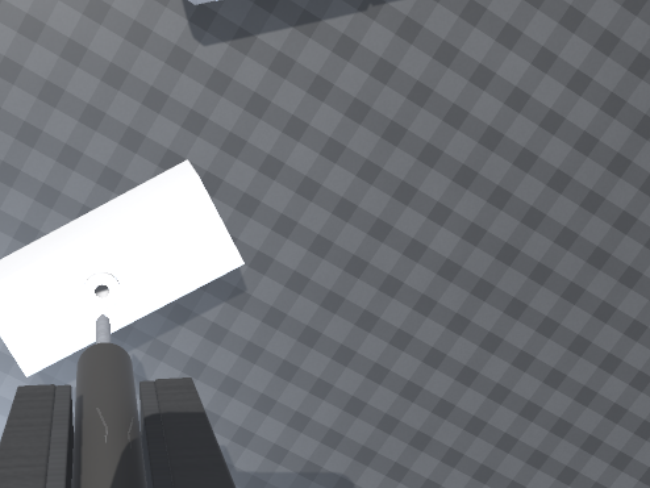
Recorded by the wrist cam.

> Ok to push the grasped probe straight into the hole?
Yes. It's lined up and straight, so push it straight in.
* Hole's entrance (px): (102, 291)
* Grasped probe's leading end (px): (102, 314)
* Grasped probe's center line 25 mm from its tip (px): (104, 362)
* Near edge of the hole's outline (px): (101, 284)
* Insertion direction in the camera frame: [-0.06, -0.25, 0.97]
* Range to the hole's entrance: 18.6 cm
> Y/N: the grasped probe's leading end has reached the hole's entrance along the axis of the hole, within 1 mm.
No
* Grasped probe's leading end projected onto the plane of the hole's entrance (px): (102, 291)
